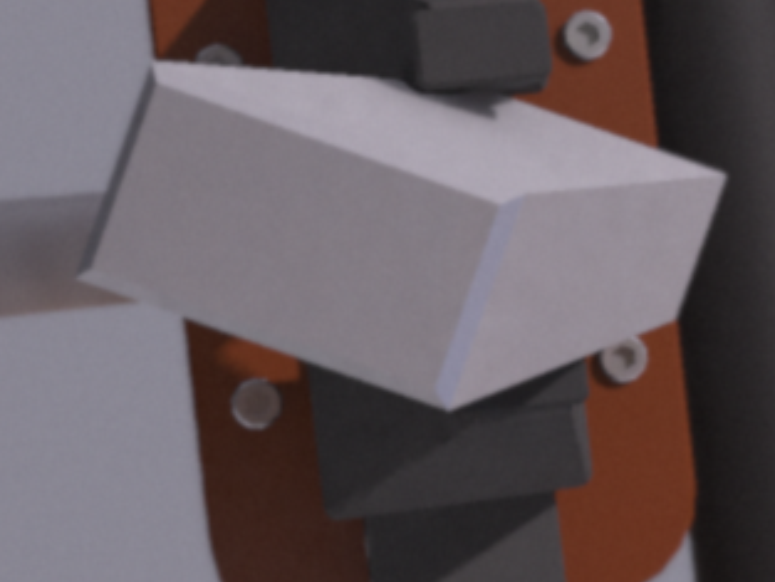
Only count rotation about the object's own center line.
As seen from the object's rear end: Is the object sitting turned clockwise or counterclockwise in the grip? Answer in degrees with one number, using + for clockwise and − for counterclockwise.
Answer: -26
